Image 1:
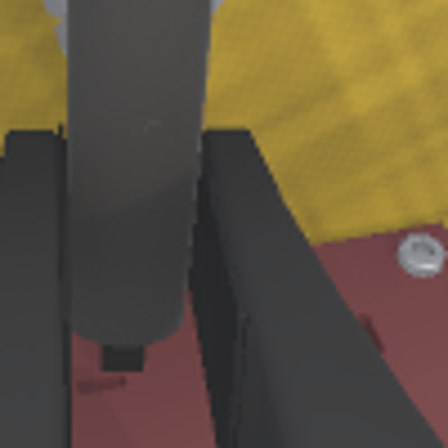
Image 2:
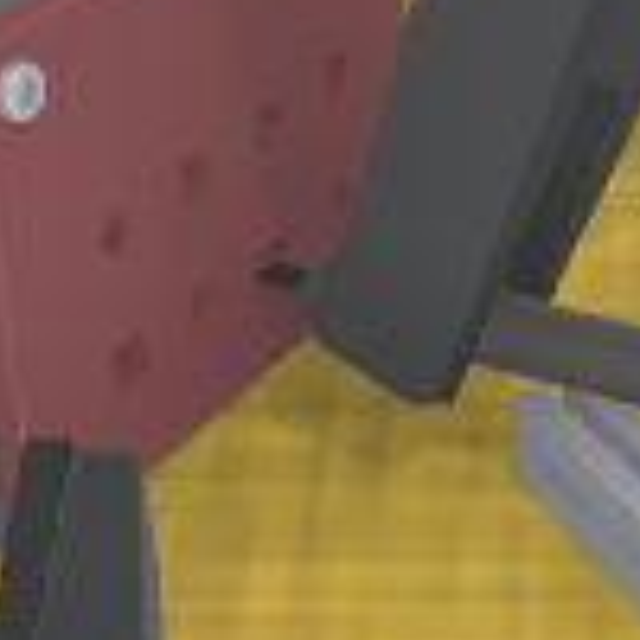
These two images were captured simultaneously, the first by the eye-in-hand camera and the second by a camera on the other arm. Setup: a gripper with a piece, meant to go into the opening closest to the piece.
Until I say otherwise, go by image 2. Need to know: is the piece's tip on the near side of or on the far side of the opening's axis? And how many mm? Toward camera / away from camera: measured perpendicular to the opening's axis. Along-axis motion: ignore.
1 mm to the near side

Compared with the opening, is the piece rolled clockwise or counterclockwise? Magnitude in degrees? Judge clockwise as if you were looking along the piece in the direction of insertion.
Can't tell exactly from this view: somewhere between 21° clockwise and 9° counterclockwise. A closer look or another angle would help.

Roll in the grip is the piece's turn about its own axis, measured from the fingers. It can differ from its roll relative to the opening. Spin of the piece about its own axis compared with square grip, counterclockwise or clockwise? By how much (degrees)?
Unclear from this view: probably between 26° clockwise and 4° counterclockwise. A closer look or another angle would help.

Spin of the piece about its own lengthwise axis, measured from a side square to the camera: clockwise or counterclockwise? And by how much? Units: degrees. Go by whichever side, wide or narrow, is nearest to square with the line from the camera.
Can't tell exactly from this view: somewhere between 20° clockwise and 53° counterclockwise. A closer look or another angle would help.
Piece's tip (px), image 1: (121, 367)
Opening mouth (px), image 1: (101, 384)
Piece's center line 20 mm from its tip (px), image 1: (129, 233)
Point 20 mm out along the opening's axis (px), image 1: (106, 251)
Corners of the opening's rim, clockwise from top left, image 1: (74, 381), (123, 373), (127, 386), (78, 395)
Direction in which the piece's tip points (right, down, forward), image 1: [0.05, 0.71, 0.70]
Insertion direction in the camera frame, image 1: [0.05, 0.71, 0.70]
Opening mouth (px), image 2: (276, 248)
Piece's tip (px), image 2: (266, 271)
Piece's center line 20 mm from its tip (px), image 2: (421, 310)
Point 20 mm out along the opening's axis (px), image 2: (431, 287)
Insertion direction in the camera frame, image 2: [-0.89, -0.24, 0.40]
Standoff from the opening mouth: 0 mm
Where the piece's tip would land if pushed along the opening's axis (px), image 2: (265, 270)
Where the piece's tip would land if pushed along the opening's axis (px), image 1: (121, 368)

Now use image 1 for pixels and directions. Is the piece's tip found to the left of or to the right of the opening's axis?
Right

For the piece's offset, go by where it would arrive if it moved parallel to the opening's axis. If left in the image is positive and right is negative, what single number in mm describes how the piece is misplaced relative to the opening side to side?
-2 mm
